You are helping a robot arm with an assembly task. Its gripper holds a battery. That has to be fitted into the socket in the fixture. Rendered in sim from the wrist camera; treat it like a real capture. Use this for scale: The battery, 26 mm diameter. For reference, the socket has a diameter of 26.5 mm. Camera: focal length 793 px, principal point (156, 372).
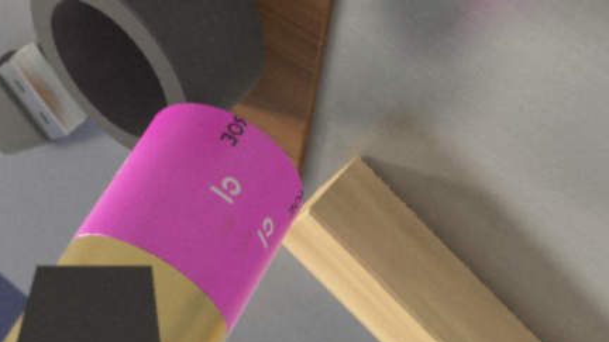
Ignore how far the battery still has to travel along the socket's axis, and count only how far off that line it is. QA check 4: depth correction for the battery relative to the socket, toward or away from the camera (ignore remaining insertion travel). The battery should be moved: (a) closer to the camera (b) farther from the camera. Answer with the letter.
b
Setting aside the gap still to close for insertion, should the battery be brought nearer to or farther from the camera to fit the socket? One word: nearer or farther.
farther
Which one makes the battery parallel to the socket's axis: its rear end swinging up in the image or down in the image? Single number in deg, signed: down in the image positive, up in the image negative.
-11
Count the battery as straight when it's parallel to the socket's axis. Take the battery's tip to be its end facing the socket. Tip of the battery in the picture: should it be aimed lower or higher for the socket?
lower
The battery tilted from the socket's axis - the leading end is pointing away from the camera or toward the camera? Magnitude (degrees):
Away, 6°
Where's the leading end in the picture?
(226, 167)
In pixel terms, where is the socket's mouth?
(108, 73)
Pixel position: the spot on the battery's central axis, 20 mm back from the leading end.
(162, 270)
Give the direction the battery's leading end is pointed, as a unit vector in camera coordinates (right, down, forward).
[0.49, -0.82, 0.30]
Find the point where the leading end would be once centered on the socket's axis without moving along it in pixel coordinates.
(92, 88)
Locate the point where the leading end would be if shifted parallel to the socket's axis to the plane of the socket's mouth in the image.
(242, 151)
